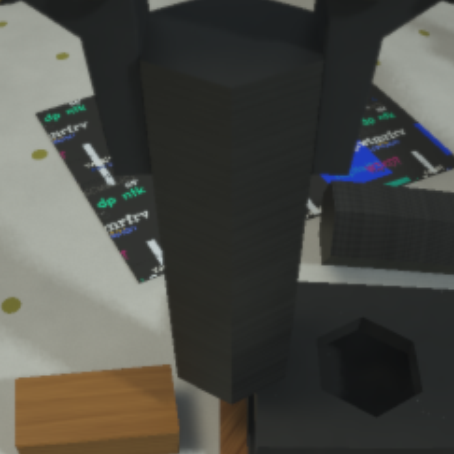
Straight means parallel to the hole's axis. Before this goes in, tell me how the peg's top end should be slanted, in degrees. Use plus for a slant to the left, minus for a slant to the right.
-3°
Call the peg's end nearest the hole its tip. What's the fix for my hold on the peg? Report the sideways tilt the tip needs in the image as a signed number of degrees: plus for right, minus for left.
-3°
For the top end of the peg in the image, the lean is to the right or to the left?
left
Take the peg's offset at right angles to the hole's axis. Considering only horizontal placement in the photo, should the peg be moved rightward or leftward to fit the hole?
It should be moved rightward.
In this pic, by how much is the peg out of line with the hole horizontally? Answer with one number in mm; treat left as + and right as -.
+36 mm
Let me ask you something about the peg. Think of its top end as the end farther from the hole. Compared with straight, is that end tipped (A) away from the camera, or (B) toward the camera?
B
